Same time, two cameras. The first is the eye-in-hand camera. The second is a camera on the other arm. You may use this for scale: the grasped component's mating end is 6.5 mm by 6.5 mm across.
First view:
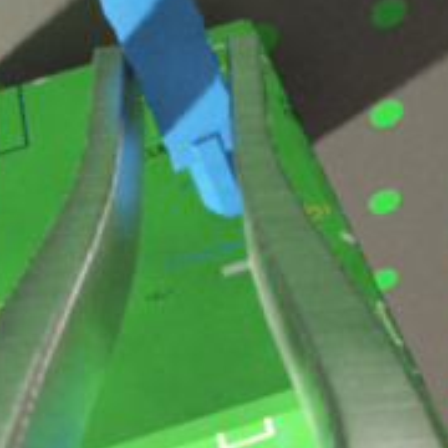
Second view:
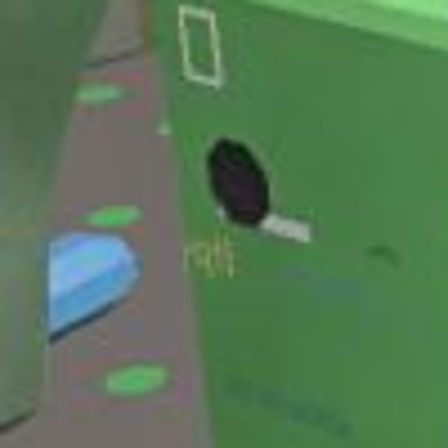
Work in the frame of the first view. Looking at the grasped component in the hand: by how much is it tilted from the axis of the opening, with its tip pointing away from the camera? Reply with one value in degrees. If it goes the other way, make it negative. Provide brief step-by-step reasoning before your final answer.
If it were straight, the grasped component would be seen about 43° from end-on
It's seen about 45° from end-on
Its tail end leans 45 - 43 = 2° away from the camera, so its tip points toward the camera
Final answer: -2

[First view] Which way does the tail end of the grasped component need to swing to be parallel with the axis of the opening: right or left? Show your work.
Tip at [232, 202]
30 mm back along its center line: [158, 24]
If it were straight, that would be at [188, 21]
The difference has a component of 30.1 px left
At about 8.82 px/mm, that's 30.1 / 8.82 = 3.4 mm
Its tail end leans asin(3.4 / 30) = 7° that way, so its tip points right
Final answer: Right

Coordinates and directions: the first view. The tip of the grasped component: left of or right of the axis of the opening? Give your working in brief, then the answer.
Tip at [232, 202], opening at [289, 268]
Gap along the axis ≈ 15.8 mm
Pushed straight in, it lands at [251, 280]
Its miss has a component of 39.6 px left
Scale that way ≈ 7.25 px/mm
Offset = 39.6 / 7.25 = 5.5 mm
Final answer: Left
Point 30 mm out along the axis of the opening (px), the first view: [256, 109]
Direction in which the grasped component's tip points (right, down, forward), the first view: [0.30, 0.79, 0.53]
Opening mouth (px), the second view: [238, 184]
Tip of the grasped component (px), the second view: [115, 260]
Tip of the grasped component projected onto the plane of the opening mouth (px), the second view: [280, 197]
